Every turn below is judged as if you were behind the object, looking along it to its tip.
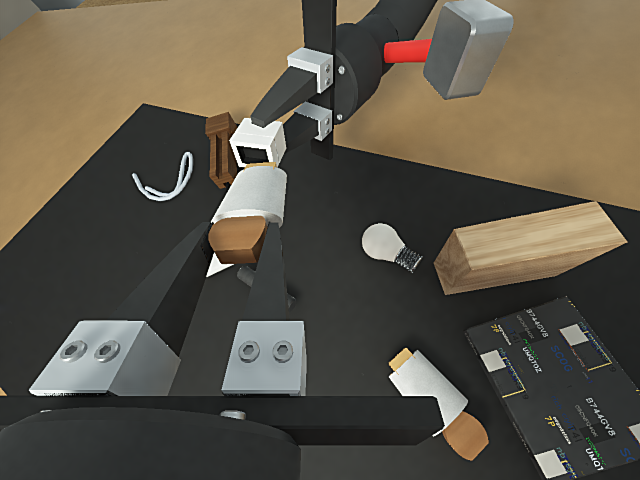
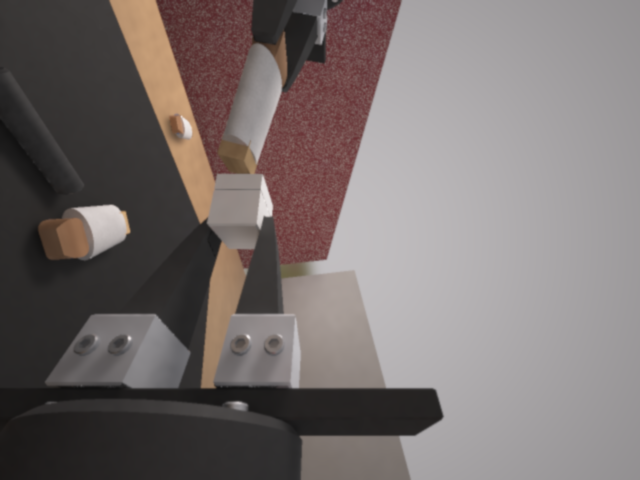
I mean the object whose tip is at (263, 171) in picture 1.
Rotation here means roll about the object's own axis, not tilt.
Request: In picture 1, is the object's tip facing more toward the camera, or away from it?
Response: away
